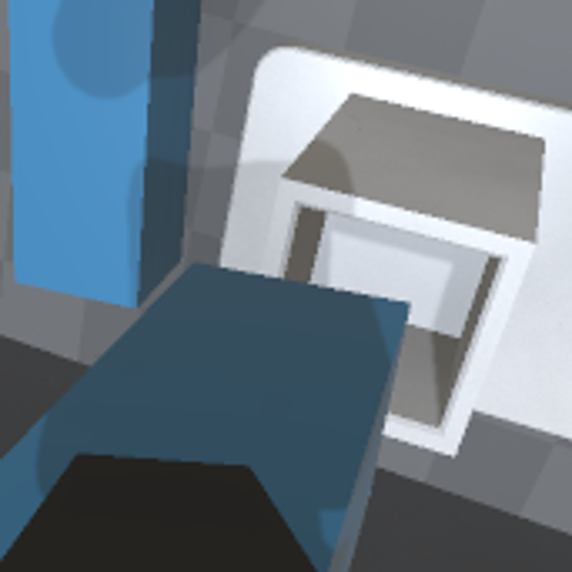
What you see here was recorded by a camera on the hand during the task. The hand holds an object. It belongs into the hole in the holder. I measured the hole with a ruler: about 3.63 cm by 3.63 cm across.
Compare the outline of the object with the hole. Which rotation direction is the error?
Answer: Counterclockwise

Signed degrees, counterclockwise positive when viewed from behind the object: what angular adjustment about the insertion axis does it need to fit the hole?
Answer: -5

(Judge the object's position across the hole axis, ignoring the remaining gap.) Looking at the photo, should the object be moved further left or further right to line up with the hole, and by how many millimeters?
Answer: Further right, 9.5 mm

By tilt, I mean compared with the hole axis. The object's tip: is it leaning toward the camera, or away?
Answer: away

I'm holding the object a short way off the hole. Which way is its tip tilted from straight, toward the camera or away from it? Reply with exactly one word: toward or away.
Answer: away
